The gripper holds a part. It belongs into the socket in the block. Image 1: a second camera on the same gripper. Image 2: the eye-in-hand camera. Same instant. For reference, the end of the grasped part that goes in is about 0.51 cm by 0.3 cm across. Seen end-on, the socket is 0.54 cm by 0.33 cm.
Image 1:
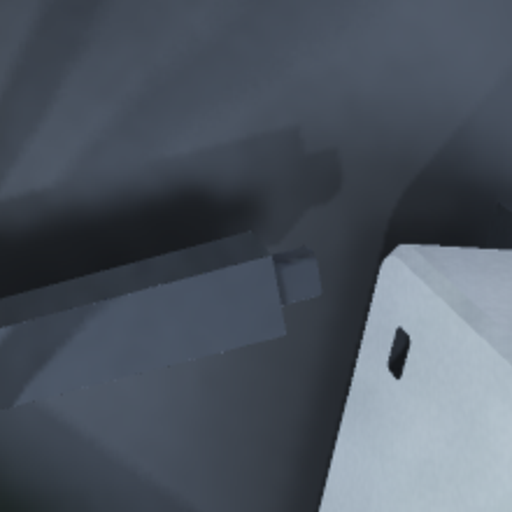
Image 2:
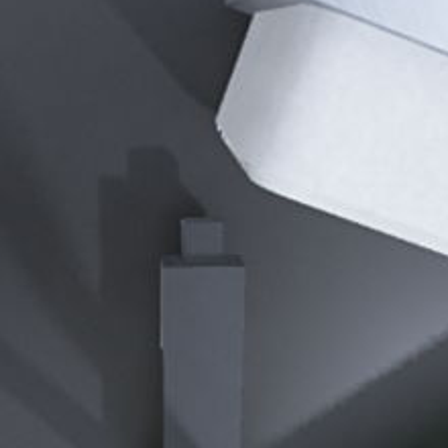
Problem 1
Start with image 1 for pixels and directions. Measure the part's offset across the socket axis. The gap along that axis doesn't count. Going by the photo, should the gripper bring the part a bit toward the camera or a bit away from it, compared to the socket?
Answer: A bit away from the camera, 0.8 mm.
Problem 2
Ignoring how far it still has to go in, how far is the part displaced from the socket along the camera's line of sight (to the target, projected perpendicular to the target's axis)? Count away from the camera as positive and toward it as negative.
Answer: -0.8 mm
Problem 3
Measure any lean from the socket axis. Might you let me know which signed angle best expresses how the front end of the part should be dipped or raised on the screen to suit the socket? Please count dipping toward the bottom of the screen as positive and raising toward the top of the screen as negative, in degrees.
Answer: +19°
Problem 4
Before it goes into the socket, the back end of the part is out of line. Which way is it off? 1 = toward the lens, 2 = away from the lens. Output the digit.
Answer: 2
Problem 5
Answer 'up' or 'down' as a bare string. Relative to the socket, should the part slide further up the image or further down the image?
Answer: down
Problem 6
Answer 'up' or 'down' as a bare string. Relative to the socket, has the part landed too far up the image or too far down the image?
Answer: up
